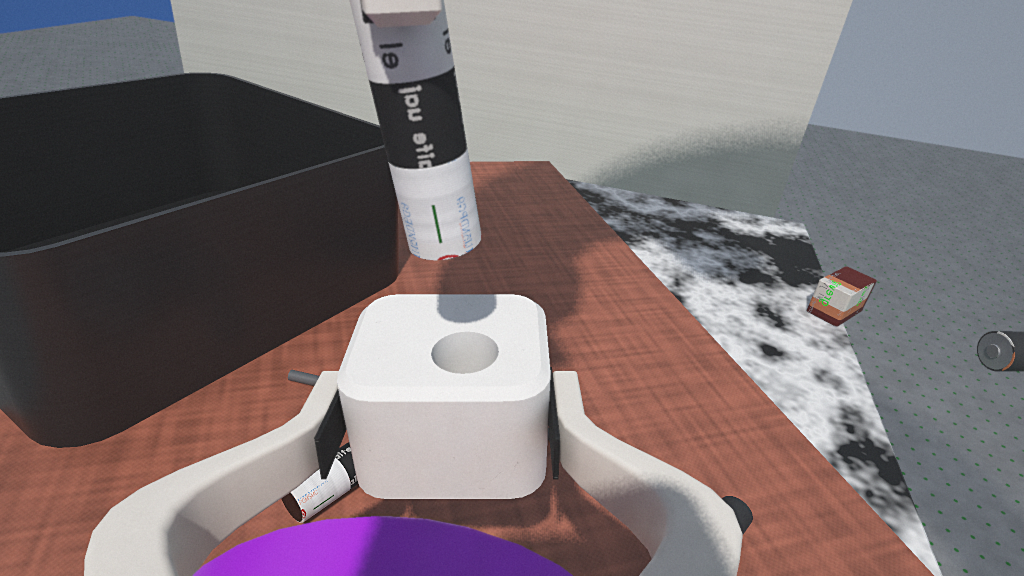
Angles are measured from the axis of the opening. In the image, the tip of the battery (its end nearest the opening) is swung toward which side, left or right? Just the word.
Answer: right
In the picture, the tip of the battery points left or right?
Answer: right
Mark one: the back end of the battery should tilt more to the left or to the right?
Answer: right
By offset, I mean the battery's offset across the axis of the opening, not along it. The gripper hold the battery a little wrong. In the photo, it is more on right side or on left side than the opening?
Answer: Left side
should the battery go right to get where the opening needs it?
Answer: yes
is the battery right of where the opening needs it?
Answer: no
